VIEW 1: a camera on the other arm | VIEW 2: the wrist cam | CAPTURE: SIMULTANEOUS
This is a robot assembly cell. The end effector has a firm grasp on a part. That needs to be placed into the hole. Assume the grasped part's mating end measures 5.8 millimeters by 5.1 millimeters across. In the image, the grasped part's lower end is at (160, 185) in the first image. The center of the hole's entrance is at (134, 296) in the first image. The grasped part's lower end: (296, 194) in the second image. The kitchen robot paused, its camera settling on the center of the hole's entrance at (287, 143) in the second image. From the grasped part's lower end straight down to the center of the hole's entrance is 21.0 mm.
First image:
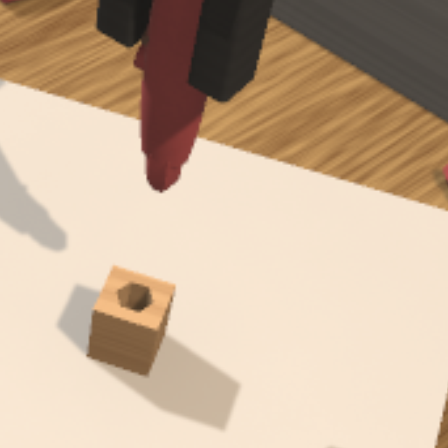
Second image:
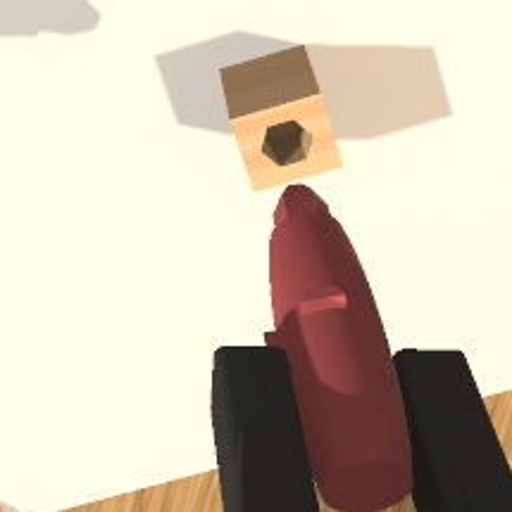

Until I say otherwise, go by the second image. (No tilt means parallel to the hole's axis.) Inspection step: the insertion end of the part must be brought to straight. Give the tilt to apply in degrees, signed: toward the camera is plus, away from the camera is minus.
-2.1°
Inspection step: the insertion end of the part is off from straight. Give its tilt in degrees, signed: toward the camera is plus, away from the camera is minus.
2.1°
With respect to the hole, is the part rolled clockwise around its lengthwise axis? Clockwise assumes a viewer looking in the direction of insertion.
yes
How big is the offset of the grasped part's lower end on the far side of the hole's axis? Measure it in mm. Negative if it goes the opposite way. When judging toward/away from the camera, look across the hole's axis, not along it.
-6
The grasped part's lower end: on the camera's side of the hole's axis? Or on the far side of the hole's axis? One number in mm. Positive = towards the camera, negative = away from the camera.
6
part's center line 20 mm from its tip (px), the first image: (174, 89)
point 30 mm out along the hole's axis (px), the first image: (157, 170)
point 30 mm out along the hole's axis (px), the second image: (326, 288)
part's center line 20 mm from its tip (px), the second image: (325, 314)
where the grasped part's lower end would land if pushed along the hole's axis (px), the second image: (271, 102)
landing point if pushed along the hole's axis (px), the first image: (144, 271)
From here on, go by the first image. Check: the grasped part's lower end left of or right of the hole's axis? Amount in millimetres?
1 mm right
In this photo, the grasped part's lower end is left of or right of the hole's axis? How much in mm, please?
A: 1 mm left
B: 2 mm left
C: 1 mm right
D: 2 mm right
C
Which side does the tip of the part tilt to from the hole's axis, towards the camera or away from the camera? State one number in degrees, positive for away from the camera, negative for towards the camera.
1.8
